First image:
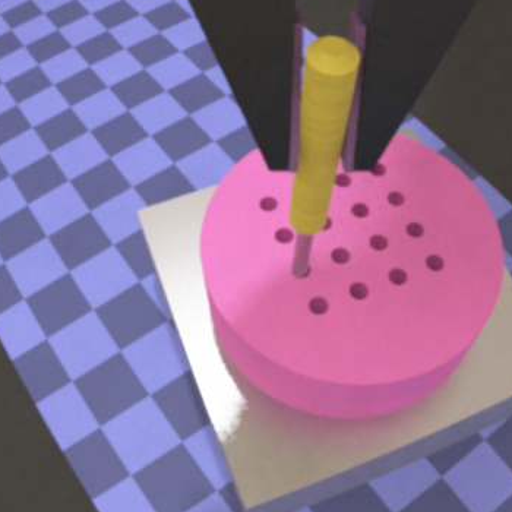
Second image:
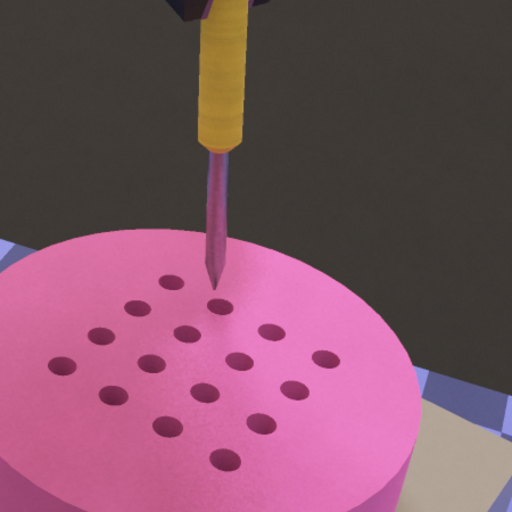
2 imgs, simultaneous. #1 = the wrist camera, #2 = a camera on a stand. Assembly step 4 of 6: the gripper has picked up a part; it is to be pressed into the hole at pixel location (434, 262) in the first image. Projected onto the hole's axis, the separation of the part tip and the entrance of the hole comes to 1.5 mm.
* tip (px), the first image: (297, 278)
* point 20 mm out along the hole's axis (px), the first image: (450, 222)
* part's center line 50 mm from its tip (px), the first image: (313, 180)
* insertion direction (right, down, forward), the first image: [0.03, 0.50, 0.86]
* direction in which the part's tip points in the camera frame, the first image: [0.00, 0.40, 0.92]
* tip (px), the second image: (214, 289)
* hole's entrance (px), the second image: (62, 366)
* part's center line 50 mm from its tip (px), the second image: (222, 61)
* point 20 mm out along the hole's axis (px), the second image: (68, 280)
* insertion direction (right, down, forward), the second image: [-0.05, 0.85, 0.53]
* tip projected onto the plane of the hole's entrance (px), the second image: (213, 295)
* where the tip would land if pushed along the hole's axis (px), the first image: (297, 281)
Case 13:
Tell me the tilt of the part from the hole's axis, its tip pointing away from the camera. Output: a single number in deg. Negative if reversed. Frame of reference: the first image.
+6
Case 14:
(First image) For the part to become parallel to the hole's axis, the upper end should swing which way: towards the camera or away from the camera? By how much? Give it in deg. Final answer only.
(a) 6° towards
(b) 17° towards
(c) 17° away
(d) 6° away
d
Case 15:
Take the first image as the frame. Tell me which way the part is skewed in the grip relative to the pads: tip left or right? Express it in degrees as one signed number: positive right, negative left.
0
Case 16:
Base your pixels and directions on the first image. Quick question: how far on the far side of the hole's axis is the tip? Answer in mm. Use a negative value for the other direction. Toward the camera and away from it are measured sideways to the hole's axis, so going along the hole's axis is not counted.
-16.6
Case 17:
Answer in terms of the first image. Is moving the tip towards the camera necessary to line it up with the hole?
no
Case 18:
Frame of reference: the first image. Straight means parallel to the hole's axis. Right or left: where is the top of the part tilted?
right
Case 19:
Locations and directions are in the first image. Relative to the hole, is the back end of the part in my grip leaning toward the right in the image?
Yes
